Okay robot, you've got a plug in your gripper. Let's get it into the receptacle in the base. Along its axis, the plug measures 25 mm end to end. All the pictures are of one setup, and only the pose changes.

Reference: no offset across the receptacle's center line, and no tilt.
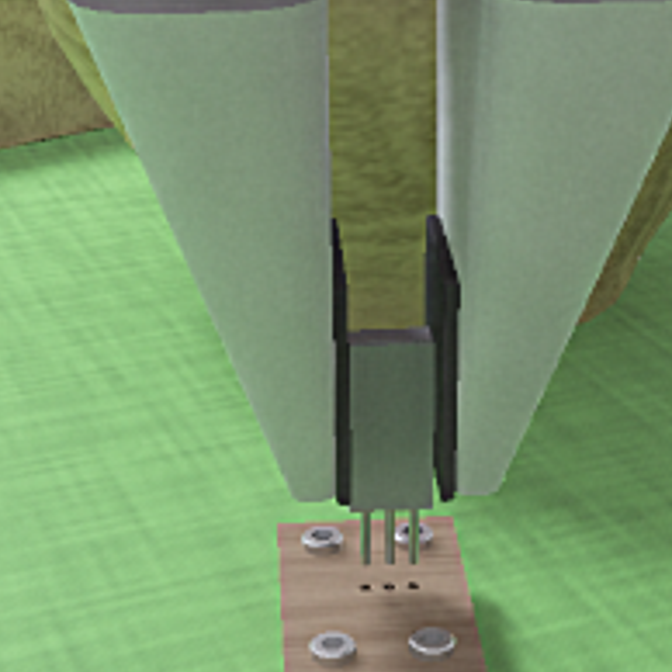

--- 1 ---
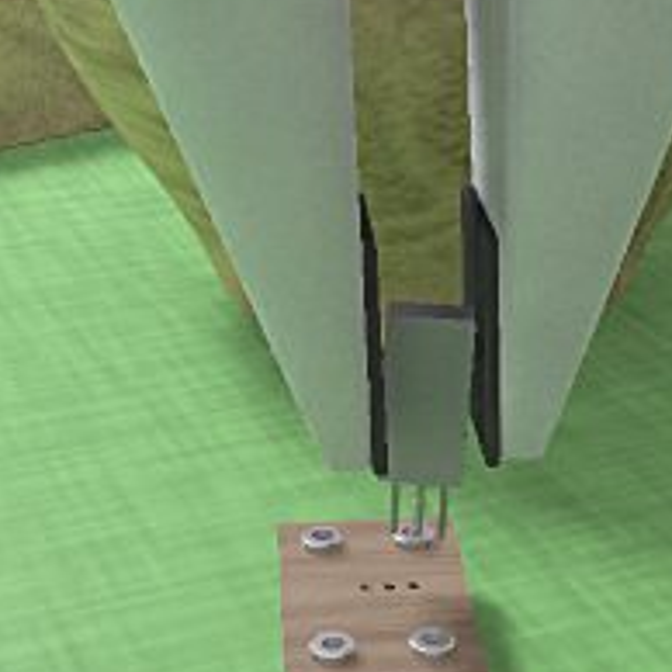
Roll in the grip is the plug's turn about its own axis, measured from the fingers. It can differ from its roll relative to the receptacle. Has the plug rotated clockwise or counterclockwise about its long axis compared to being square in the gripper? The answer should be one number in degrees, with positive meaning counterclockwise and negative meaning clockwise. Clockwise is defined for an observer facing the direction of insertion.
-10

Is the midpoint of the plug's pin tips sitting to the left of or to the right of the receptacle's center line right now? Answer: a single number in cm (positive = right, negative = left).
0.29

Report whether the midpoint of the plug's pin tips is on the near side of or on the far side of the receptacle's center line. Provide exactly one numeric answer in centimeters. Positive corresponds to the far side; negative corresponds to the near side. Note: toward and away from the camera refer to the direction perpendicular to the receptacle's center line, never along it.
0.14

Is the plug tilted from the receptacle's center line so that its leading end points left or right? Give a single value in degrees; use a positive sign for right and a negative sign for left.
-3

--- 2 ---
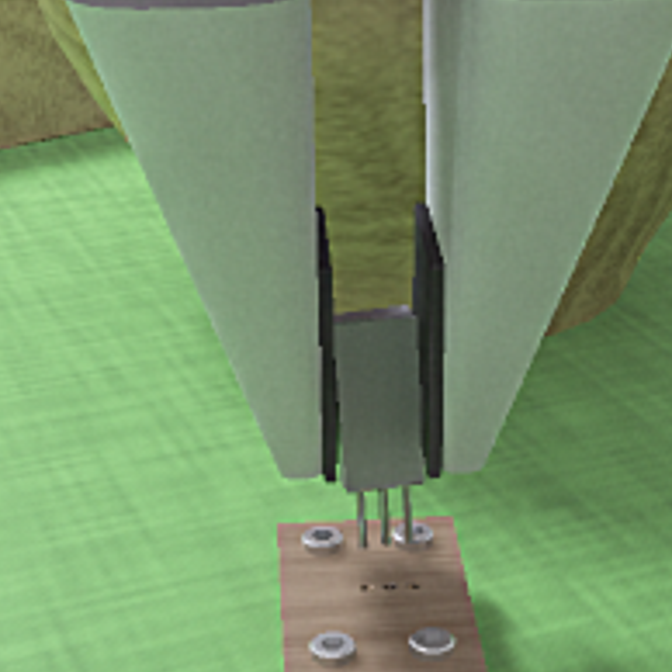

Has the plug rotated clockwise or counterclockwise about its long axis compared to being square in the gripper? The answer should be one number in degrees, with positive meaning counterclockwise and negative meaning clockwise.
7

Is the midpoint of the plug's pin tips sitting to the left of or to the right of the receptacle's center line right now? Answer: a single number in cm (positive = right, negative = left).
-0.04

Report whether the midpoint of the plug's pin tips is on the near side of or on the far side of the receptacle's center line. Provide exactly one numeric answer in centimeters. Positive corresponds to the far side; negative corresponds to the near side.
0.59

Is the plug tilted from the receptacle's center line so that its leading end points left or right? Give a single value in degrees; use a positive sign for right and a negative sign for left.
3

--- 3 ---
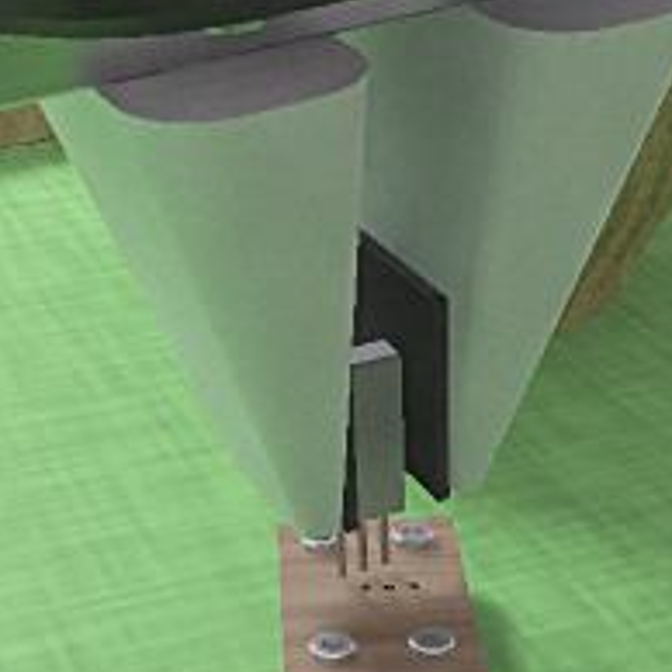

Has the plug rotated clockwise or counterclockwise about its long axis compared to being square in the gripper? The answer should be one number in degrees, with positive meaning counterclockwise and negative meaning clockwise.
-5

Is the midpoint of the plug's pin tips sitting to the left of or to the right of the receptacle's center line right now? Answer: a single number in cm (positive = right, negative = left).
-0.28

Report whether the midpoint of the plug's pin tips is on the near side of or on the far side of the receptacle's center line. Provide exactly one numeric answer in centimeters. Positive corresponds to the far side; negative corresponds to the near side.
0.17

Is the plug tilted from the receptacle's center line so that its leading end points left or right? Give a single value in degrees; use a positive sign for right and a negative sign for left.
2

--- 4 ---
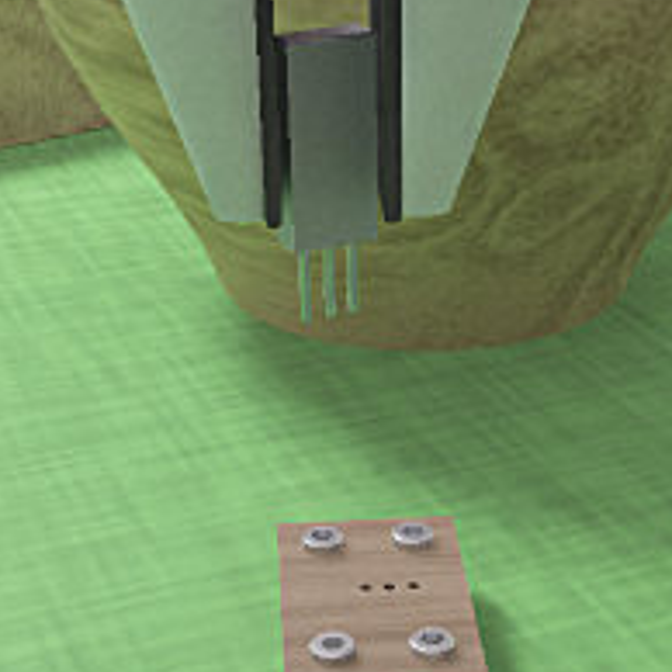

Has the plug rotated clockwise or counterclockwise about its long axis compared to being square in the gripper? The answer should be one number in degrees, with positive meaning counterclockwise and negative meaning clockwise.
23

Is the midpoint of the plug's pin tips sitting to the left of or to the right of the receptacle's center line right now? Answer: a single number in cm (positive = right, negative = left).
-0.56

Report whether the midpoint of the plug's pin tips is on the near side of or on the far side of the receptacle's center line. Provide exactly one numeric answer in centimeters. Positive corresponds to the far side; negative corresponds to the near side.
0.10

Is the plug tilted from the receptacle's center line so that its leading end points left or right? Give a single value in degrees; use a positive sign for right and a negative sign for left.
0

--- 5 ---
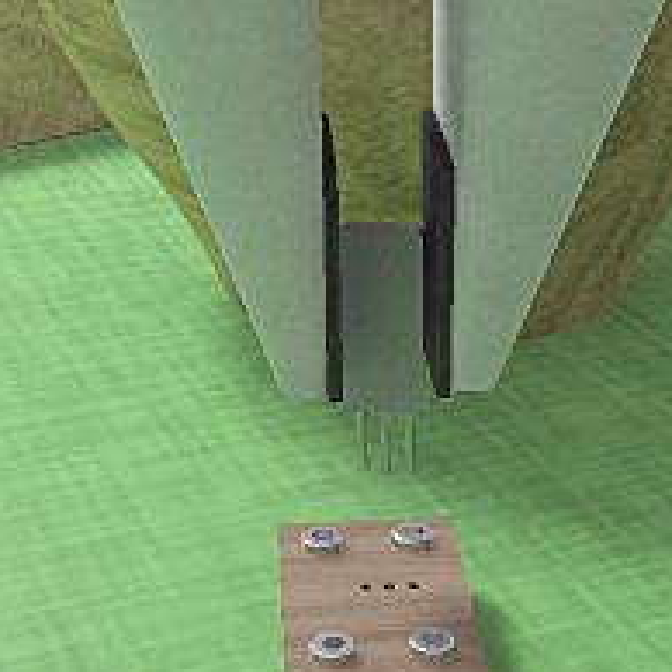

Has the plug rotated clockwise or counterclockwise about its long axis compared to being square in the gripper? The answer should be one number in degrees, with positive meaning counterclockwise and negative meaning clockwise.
-14

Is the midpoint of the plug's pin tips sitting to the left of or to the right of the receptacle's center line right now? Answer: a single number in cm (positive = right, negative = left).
-0.02

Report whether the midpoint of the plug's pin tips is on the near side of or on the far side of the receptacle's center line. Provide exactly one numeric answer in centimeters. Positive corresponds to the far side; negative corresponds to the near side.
0.45

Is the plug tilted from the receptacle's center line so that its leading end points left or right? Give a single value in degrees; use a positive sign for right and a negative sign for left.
1

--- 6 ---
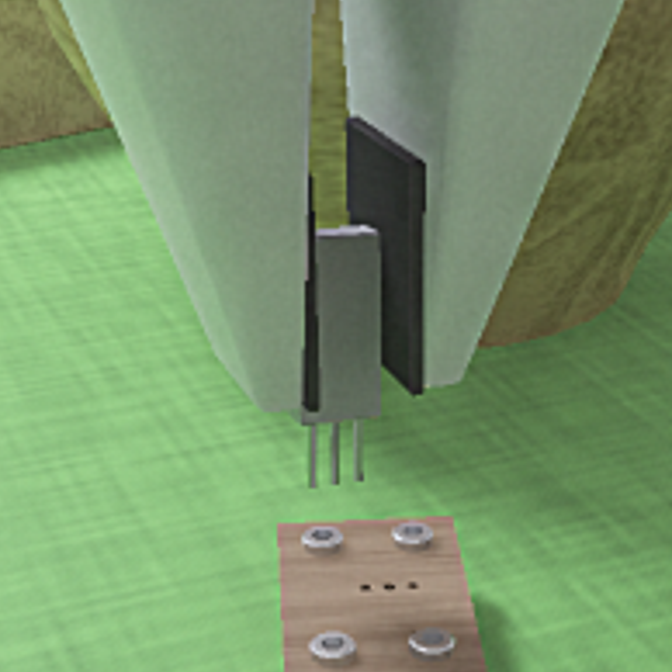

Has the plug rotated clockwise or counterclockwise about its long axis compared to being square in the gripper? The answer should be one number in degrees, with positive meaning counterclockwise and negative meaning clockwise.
2

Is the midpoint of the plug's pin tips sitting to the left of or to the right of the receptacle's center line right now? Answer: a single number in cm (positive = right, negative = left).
-0.56

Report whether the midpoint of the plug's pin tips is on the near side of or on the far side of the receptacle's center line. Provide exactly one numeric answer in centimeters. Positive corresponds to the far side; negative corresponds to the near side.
0.21

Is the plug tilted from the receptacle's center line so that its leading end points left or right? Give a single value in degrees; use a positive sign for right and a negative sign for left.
-1

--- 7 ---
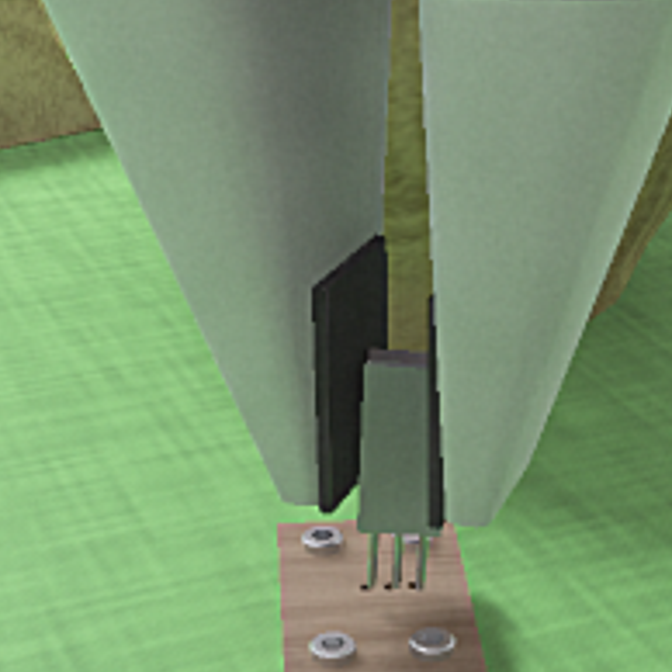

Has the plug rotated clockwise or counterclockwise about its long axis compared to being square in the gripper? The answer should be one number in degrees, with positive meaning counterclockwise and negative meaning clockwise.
17

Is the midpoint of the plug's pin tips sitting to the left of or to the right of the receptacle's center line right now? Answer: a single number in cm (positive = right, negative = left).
0.06

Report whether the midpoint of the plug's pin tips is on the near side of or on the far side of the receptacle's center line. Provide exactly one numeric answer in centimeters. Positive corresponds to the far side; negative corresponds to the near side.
-0.39

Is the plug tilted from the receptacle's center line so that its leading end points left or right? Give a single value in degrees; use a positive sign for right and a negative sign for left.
-3
